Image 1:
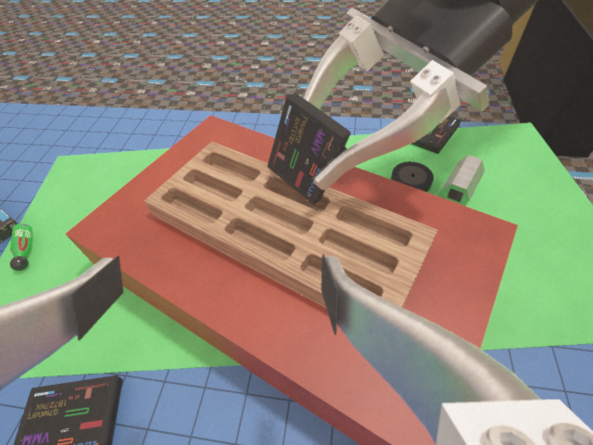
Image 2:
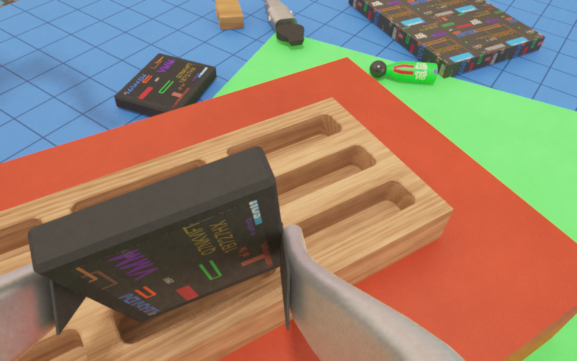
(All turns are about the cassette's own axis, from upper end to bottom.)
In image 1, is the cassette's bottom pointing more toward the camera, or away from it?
Away
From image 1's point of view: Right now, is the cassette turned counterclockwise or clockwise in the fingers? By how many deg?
20° counterclockwise
